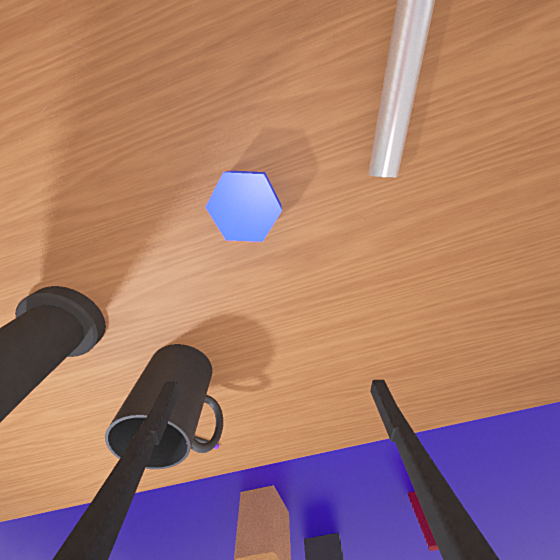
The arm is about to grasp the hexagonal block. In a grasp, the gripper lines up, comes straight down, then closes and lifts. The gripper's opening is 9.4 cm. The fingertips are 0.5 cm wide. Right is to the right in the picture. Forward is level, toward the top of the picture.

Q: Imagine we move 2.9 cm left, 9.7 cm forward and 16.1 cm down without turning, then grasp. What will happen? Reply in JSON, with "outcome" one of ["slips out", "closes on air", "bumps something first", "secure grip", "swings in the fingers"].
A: {"outcome": "closes on air"}
